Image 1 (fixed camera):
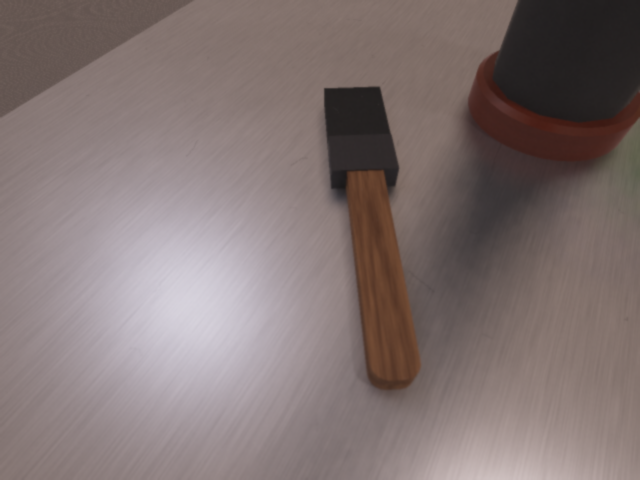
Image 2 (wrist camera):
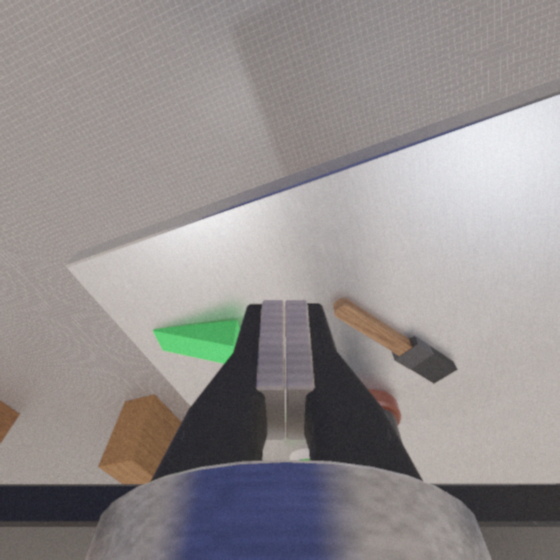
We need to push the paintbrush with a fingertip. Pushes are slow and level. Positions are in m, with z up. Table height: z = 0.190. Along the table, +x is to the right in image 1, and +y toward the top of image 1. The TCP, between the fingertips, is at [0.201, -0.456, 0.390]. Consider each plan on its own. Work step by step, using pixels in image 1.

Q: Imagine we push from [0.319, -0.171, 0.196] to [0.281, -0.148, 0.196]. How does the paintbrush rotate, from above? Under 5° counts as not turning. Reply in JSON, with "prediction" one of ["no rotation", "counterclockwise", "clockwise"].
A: Center of mass: [365, 184]
Path: [423, 129] to [352, 104]
Looking along the push, its line passes 0.054 m right of the center of mass.
Pushing on the right turns it counterclockwise.
Answer: {"prediction": "counterclockwise"}

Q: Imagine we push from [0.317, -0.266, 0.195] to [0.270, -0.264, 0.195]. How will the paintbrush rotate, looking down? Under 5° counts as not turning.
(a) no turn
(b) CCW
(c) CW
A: Center of mass: [365, 184]
Path: [451, 277] to [341, 274]
Looking along the push, its line passes 0.052 m left of the center of mass.
Pushing on the left turns it clockwise.
Answer: c

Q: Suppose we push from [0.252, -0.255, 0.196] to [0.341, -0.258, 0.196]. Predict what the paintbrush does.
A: Center of mass: [365, 184]
Path: [298, 255] to [505, 260]
Looking along the push, its line passes 0.043 m right of the center of mass.
Pushing on the right turns it counterclockwise.
Answer: It slides, and turns counterclockwise by about 40° (seen from above).

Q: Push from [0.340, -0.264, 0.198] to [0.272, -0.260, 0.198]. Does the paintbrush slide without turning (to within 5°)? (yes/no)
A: Center of mass: [365, 184]
Path: [509, 269] to [346, 261]
Looking along the push, its line passes 0.048 m left of the center of mass.
Pushing on the left turns it clockwise.
Answer: no

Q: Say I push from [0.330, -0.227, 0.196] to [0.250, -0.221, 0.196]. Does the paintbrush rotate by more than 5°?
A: Center of mass: [365, 184]
Path: [464, 205] to [297, 197]
Looking along the push, its line passes 0.011 m left of the center of mass.
Pushing on the left turns it clockwise.
Answer: Yes
